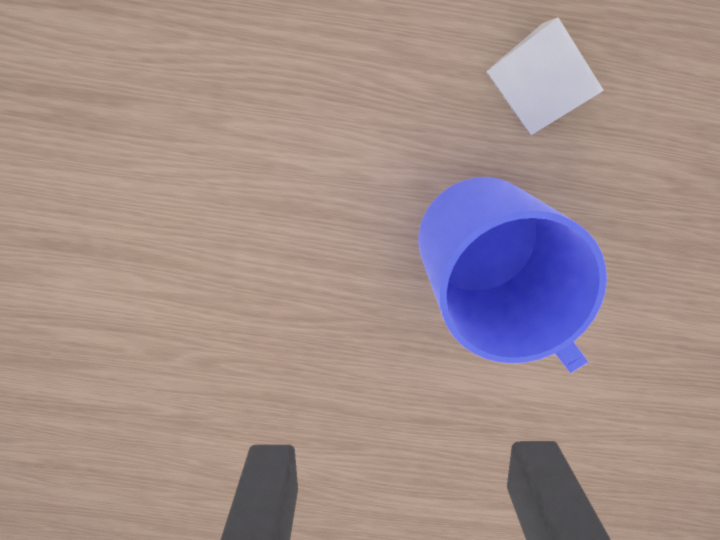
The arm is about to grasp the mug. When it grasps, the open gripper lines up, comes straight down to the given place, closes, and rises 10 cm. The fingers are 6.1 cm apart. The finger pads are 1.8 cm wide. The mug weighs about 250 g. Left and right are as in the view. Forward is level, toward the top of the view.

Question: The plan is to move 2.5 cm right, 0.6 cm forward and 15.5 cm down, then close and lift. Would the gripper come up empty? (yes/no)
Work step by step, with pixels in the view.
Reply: Open fingertips: (372, 263) and (475, 262)
Their height above the table: 5.4 cm
Way in: clear.
The fingers overlap it by 4.1 cm from their tips.
Width at the pads: 0.3 cm
Once gripped, the pads press on it about 10° from head-on.
Weight: about 250 g
Center of mass: (499, 263), 4.4 cm horizontally from the middle of where it's gripped
The pads can hold that.
Answer: no

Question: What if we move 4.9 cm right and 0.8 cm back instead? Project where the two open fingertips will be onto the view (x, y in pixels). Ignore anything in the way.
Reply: (463, 491) and (672, 489)

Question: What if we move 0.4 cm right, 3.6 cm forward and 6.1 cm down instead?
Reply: (322, 275) and (481, 272)

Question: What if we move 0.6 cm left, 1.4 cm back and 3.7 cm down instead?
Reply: (296, 423) and (460, 421)

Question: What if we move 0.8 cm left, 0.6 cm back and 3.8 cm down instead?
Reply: (289, 403) and (455, 400)

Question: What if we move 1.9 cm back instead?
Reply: (299, 517) and (501, 515)

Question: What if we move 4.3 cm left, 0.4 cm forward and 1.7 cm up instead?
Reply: (117, 506) and (358, 503)

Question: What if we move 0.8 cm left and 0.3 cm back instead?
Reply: (270, 475) and (480, 472)

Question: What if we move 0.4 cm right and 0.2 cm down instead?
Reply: (310, 464) and (519, 462)
